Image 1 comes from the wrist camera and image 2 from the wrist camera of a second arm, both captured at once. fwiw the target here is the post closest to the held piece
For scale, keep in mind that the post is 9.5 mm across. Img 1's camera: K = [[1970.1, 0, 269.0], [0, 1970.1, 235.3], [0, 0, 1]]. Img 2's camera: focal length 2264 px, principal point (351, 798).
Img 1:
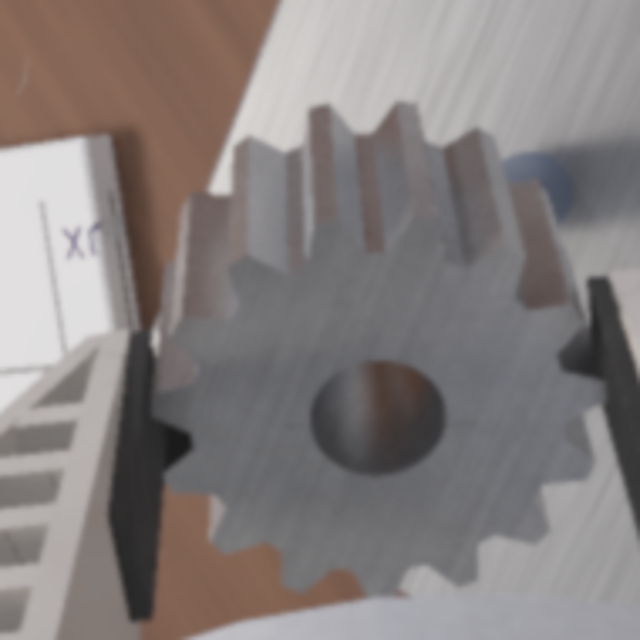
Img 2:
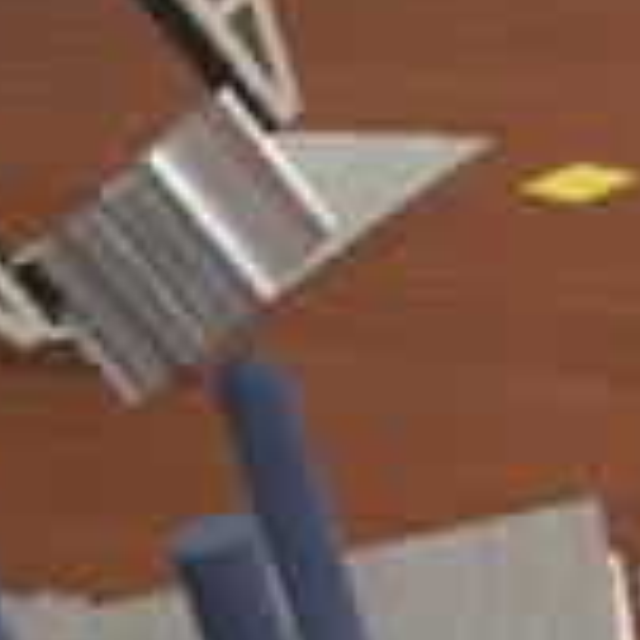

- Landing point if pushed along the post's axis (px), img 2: (249, 371)
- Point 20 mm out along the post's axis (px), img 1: (313, 332)
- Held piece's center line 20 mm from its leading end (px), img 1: (377, 411)
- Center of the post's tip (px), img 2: (247, 367)
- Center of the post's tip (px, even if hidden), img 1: (390, 283)
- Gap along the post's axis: 7.7 mm
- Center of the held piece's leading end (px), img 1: (365, 284)
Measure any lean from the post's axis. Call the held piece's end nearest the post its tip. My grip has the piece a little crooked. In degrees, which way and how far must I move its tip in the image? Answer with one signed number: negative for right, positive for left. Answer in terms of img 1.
-20°
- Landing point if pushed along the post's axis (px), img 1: (393, 267)
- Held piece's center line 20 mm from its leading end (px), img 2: (123, 186)
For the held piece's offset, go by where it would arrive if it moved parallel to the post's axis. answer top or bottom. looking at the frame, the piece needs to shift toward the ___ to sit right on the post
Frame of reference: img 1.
bottom
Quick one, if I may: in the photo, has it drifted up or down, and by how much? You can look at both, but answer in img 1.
Up, 1.4 mm
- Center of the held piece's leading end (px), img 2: (231, 314)
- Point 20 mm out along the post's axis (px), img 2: (200, 217)
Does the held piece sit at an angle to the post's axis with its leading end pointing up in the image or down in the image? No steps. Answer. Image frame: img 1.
Up
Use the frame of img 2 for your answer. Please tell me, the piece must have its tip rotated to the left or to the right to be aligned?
To the left.
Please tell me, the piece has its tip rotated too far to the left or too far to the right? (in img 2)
Too far to the right.
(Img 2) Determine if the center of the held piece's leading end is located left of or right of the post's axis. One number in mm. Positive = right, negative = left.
0.0
